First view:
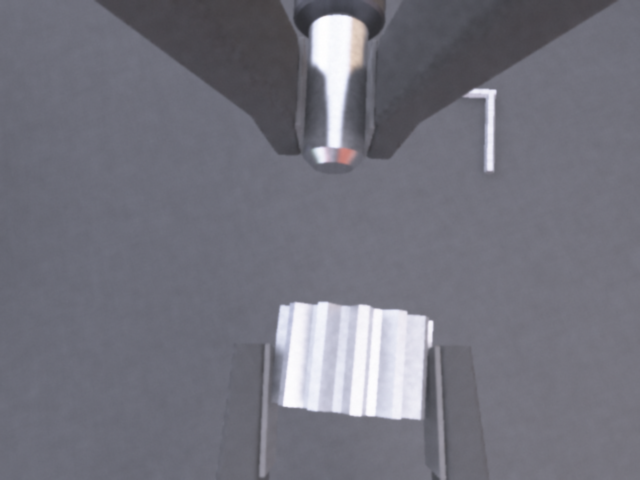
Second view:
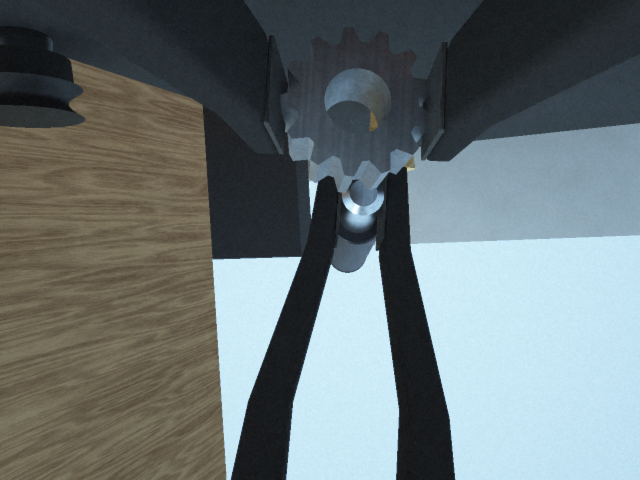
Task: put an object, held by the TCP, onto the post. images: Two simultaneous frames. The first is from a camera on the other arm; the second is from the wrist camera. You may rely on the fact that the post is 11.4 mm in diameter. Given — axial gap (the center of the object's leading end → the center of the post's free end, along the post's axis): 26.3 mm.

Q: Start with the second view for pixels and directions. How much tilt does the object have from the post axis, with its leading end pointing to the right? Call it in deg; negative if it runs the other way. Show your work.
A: Leading end at [349, 128]
10 mm back along its center line: [354, 113]
If it were straight, that would be at [351, 108]
The difference has a component of 3.3 px to the right
At about 5.03 px/mm, that's 3.3 / 5.03 = 0.7 mm
Its back end leans asin(0.7 / 10) = 4° that way, so its leading end points to the left
So: -4
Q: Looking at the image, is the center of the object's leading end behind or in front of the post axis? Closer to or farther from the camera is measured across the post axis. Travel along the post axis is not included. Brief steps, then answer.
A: The second view: leading end at [349, 128], post at [363, 192]
The first view: leading end at [355, 314], post at [333, 168]
Let g be the gap along the axis, d the offset away from the second view's camera, and s the offset to the right in the second view
s ≈ -6.1 mm
In the second view it looks 12.8 mm out along the axis: 0.27 g + 0.96 d + 0.08 s = 12.8
In the first view it looks 27.2 mm out along the axis: 0.95 g + 0.3 d - 0.03 s = 27.2
Solving: g = 26.4 mm, d = 6.4 mm
So: Behind
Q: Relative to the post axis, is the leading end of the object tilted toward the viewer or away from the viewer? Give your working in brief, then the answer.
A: If it were straight, the object would be seen about 22° from end-on
It's seen about 18° from end-on
Its back end leans 22 - 18 = 4° toward the viewer, so its leading end points away from the viewer
So: Away
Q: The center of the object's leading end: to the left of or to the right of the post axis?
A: Left
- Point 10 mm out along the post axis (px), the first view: [330, 221]
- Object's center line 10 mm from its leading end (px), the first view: [350, 369]
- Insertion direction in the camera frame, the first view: [0.04, -0.98, 0.17]
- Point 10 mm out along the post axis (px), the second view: [366, 182]
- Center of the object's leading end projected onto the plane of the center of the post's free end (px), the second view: [345, 166]
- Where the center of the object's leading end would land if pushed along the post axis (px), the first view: [359, 180]
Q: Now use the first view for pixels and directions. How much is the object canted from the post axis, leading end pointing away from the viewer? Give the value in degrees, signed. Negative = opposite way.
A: 5
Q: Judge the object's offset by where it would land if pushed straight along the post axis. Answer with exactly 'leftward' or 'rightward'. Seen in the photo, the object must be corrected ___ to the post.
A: leftward
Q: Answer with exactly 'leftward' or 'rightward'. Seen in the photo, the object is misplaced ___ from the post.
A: rightward
